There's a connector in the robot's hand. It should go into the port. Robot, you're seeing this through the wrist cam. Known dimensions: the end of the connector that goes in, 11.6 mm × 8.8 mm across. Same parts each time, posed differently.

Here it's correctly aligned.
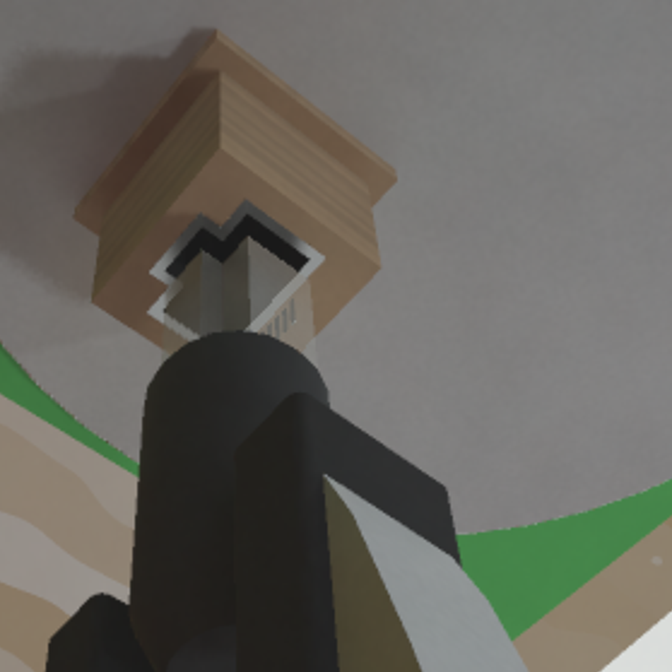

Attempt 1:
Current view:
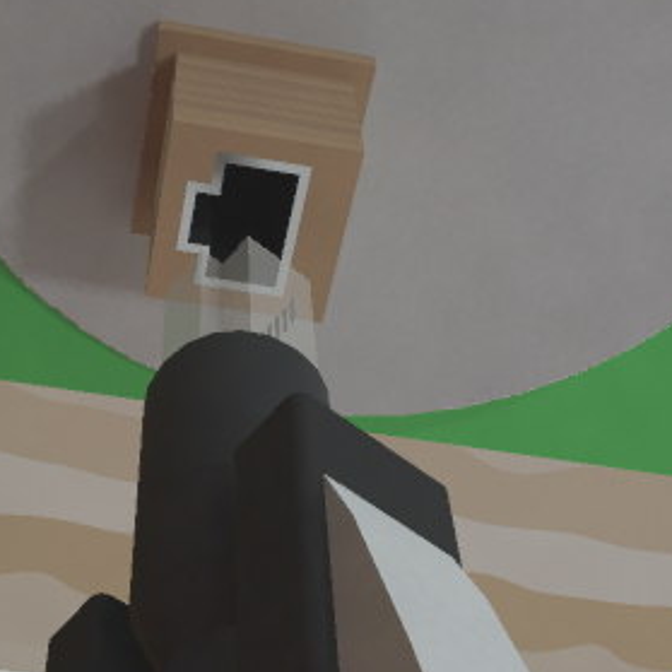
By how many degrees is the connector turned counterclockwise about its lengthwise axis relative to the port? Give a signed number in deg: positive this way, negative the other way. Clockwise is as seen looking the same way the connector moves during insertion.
-28
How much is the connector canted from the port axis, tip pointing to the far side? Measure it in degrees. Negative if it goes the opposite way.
0
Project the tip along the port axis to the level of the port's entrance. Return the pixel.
(234, 211)

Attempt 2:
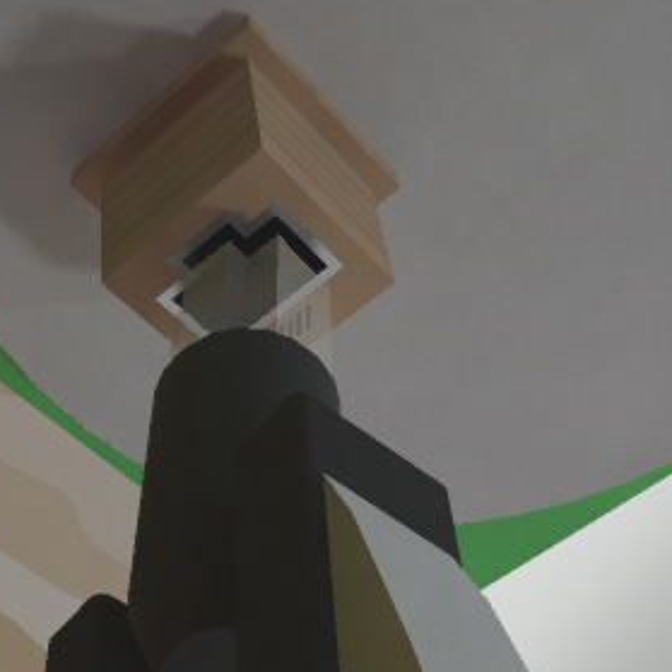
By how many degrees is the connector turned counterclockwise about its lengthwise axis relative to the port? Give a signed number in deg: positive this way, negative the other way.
0
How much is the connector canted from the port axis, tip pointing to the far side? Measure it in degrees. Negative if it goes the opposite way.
4
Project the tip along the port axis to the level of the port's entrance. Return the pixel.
(249, 282)

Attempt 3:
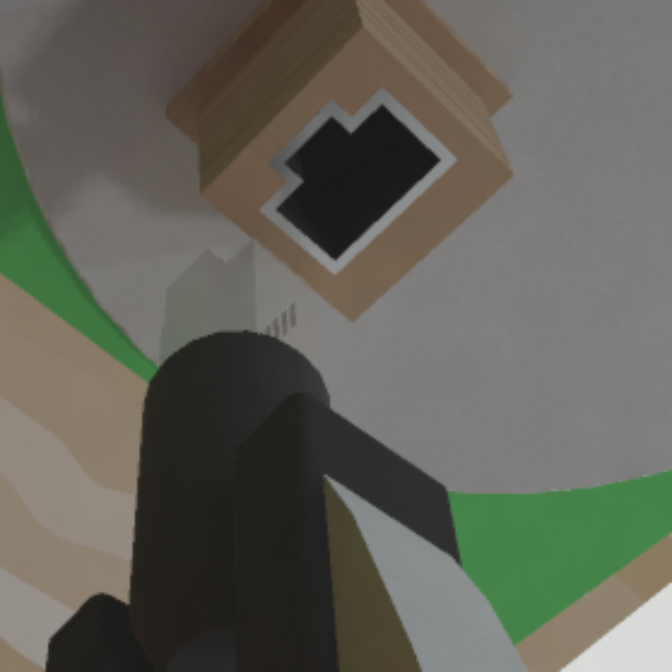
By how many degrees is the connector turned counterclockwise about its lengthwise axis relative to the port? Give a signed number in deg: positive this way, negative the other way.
1
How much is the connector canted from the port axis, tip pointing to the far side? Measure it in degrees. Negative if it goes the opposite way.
-1
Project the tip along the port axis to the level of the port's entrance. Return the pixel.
(235, 302)
